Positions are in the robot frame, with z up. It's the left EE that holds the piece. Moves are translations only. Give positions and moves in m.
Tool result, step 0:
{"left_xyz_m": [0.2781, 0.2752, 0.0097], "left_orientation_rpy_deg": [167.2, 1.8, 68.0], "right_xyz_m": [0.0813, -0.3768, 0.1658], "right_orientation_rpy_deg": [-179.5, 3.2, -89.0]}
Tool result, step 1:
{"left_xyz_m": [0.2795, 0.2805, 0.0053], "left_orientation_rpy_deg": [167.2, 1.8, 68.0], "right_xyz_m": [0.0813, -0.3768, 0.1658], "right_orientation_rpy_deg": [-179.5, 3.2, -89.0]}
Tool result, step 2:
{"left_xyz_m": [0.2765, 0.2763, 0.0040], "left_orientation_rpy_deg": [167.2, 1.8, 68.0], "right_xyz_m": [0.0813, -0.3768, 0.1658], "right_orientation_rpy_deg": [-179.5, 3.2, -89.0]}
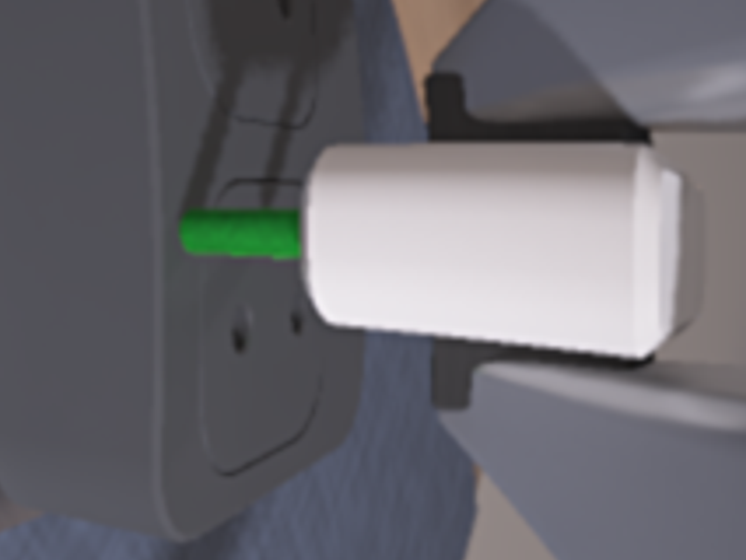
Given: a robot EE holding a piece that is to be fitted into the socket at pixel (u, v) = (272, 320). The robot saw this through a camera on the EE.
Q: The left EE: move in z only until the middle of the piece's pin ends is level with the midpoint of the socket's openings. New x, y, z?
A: [0.2765, 0.2763, 0.0023]
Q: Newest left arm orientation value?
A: [167.2, 1.8, 68.0]
